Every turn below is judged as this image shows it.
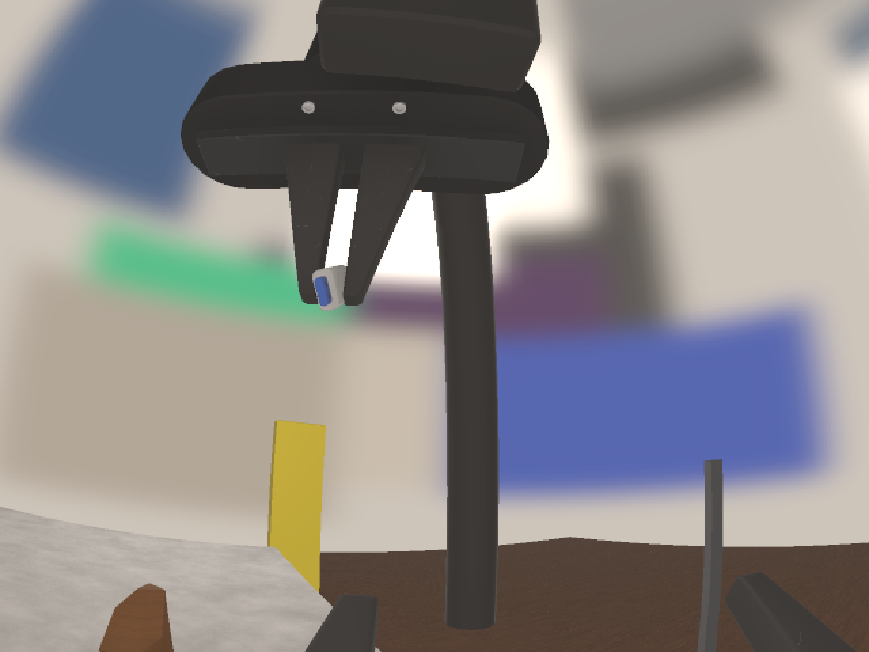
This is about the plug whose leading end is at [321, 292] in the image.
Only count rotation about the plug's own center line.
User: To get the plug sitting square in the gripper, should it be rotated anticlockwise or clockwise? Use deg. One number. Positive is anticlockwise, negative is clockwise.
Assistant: -16
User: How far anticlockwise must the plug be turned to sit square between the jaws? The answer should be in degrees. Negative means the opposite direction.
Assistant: -16
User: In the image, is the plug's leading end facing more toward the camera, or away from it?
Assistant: toward
